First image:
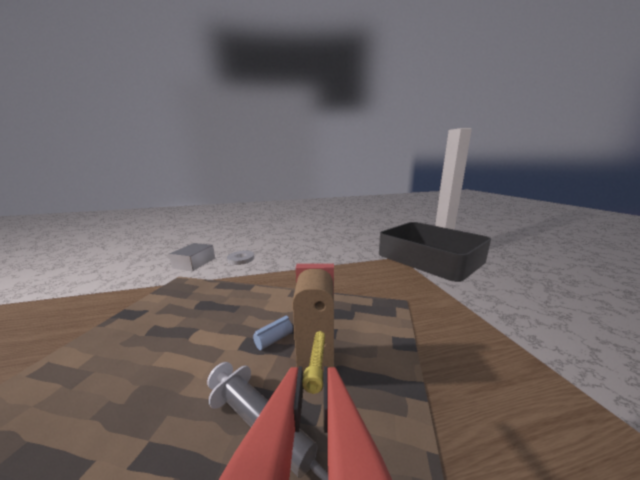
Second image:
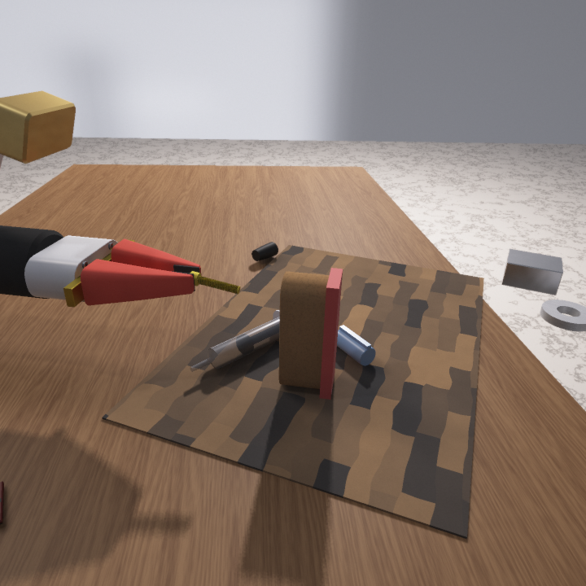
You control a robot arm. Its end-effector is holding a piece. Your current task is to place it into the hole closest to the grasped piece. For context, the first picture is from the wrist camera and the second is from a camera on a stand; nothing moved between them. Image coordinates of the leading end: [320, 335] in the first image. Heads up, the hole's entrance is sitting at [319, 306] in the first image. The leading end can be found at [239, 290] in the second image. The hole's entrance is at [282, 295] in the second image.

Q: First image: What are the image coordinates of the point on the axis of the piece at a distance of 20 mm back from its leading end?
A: [316, 360]
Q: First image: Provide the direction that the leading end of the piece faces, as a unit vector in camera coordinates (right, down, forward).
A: [0.09, -0.19, 0.98]
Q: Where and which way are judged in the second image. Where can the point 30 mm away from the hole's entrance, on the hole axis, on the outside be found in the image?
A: [239, 291]
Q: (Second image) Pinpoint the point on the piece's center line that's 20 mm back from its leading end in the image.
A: [211, 283]
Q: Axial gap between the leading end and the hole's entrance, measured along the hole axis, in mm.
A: 30.0 mm
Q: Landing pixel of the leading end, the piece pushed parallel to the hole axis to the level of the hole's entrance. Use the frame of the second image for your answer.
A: [282, 294]
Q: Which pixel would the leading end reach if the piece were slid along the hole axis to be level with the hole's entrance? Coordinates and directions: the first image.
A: [321, 304]
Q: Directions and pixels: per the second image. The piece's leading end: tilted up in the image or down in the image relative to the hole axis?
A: down
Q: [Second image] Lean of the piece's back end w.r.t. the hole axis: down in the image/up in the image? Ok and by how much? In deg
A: 9° up
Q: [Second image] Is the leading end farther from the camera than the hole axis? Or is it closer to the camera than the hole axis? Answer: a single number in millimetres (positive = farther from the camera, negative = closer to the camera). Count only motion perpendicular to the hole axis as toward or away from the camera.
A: -1.5
